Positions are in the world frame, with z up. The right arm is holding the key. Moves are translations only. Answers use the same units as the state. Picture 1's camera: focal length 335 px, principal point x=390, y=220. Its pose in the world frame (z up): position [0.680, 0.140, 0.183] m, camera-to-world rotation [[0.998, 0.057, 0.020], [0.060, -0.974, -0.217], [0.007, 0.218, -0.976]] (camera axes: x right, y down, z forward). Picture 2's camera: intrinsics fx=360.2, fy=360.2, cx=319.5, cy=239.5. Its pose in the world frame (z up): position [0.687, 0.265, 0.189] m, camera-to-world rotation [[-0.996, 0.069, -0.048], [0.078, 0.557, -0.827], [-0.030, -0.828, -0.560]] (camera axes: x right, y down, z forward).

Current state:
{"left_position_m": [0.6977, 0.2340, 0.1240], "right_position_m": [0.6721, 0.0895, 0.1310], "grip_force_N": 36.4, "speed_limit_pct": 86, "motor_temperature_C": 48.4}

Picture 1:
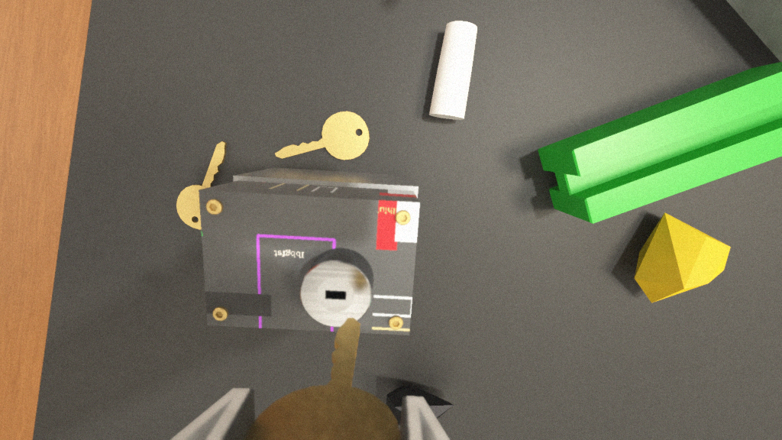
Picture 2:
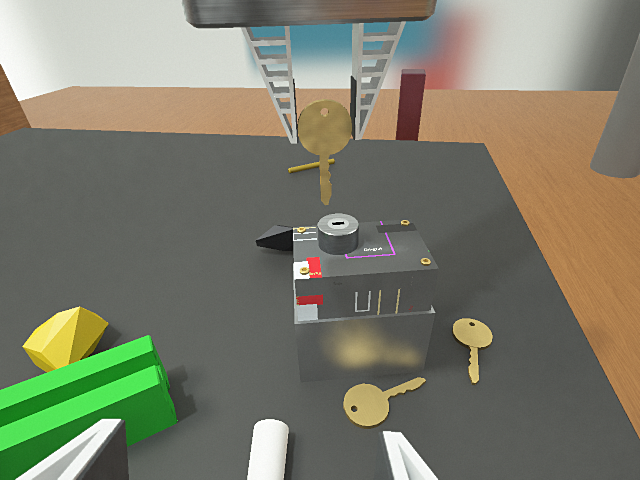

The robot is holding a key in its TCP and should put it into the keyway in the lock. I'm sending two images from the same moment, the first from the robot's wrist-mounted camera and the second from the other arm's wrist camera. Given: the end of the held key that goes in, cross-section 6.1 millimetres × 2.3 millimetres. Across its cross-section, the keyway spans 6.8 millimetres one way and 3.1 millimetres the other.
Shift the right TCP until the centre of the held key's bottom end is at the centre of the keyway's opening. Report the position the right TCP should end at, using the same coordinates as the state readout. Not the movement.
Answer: [0.6658, 0.0921, 0.1195]
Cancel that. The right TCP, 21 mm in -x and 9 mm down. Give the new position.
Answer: [0.6511, 0.0895, 0.1220]
